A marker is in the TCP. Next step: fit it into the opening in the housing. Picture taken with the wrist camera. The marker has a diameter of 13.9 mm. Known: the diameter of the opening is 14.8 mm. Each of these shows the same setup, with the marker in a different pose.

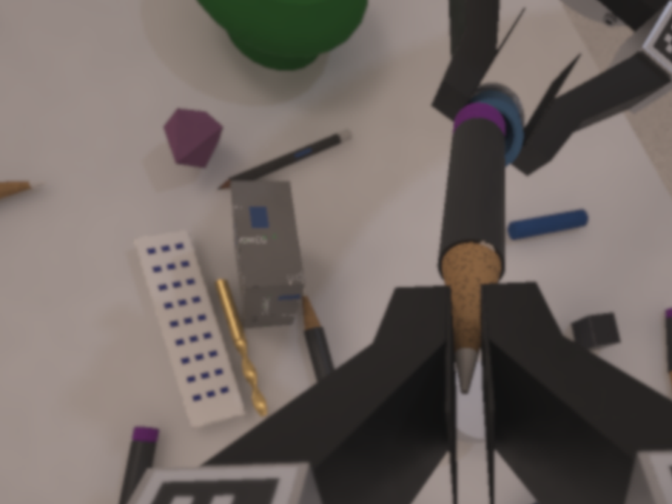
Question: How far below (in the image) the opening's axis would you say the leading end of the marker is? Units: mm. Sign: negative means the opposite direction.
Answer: -5
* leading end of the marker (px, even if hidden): (478, 127)
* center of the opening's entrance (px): (488, 137)
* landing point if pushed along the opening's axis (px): (480, 119)

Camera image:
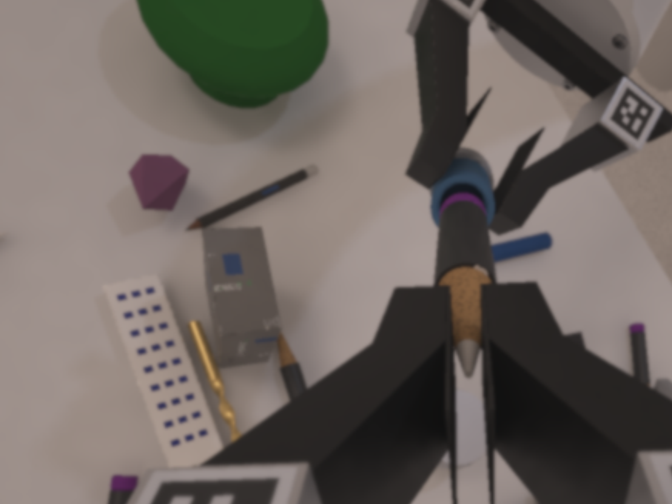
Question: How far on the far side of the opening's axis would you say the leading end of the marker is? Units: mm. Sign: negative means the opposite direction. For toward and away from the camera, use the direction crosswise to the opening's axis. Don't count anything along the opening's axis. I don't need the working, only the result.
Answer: 0
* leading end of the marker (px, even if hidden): (462, 215)
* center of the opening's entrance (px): (462, 208)
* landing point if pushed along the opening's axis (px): (462, 208)

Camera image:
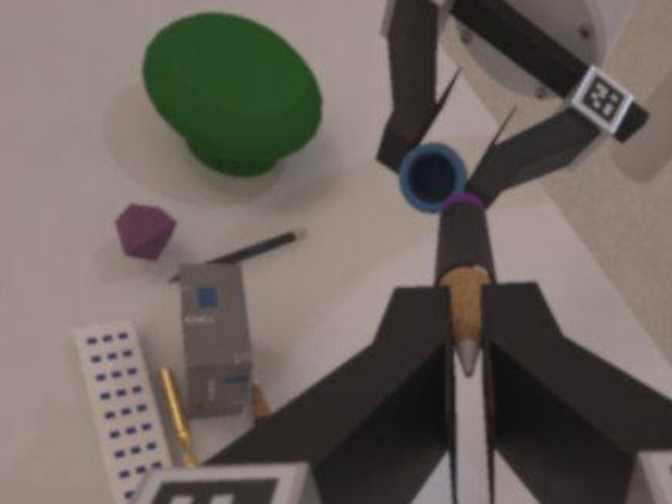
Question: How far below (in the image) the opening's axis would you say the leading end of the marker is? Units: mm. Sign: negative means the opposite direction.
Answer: 10
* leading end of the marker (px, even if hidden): (462, 215)
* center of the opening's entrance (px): (432, 179)
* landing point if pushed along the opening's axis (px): (462, 214)

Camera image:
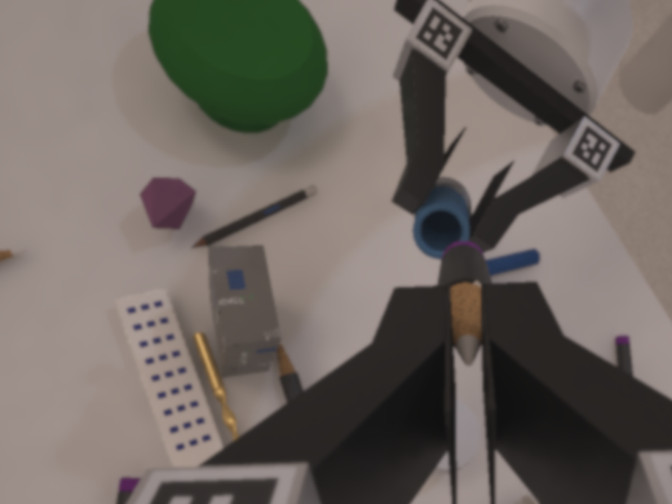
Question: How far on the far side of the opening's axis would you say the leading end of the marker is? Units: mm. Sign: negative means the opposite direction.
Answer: 1
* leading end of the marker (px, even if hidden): (463, 263)
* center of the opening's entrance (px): (441, 232)
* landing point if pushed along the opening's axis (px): (462, 236)

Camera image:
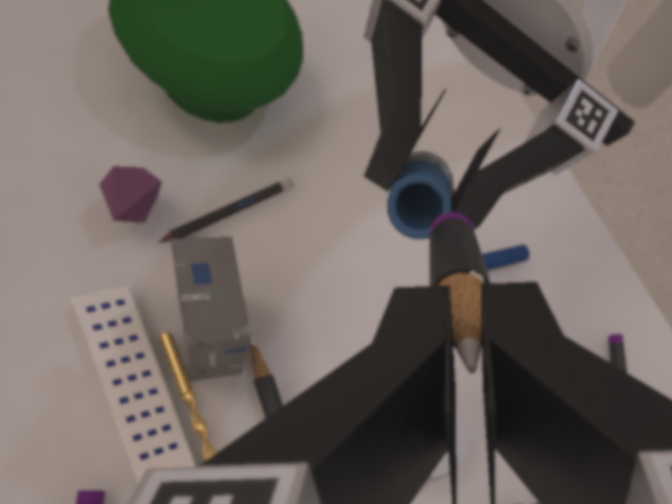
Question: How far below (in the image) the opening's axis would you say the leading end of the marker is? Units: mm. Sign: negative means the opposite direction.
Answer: 6
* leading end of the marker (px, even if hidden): (451, 234)
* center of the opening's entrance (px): (418, 208)
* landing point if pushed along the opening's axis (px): (451, 227)

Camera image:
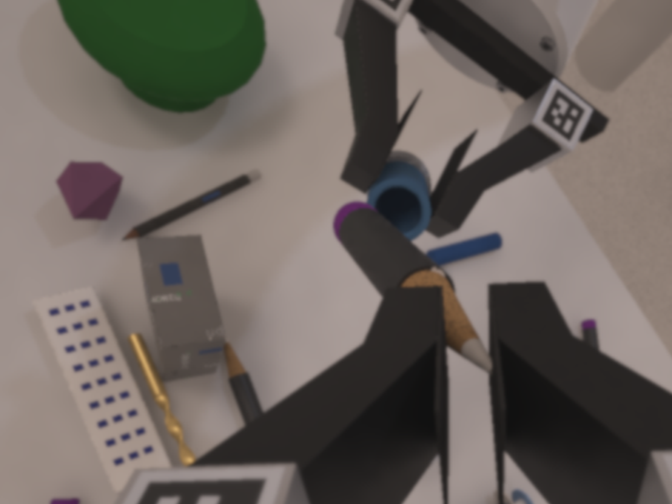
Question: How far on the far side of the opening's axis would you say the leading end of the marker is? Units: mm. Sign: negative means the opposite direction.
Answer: 3
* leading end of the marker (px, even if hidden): (356, 224)
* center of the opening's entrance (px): (398, 211)
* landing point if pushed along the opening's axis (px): (359, 213)

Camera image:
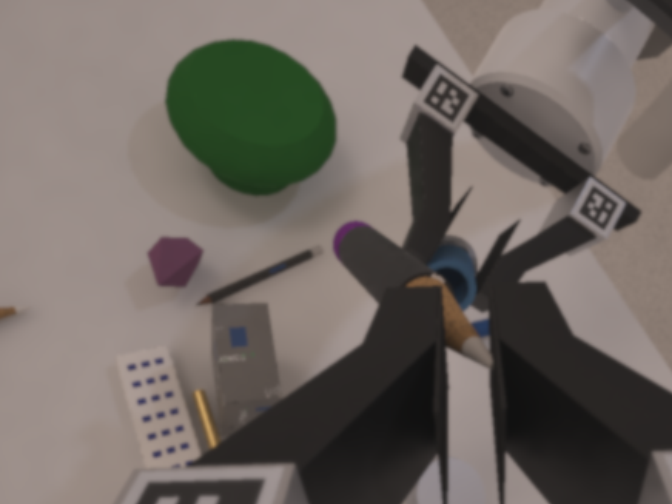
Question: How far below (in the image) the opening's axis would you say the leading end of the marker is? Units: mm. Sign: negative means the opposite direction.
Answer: -20
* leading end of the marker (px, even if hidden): (355, 244)
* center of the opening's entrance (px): (447, 289)
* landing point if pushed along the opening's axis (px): (367, 230)

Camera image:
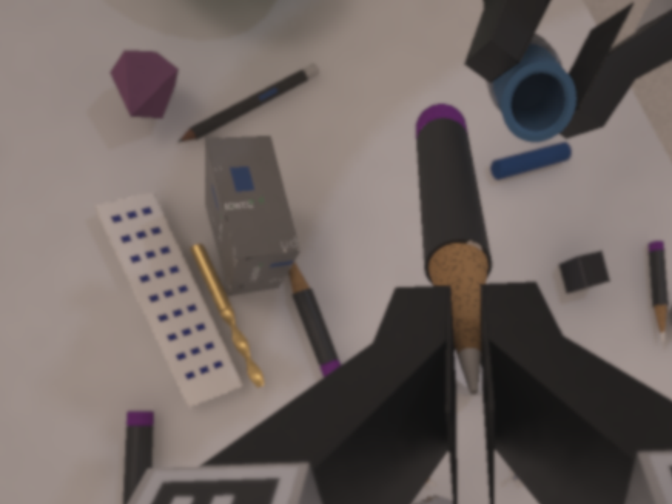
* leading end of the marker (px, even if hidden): (440, 127)
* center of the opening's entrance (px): (538, 103)
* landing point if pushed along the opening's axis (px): (440, 123)
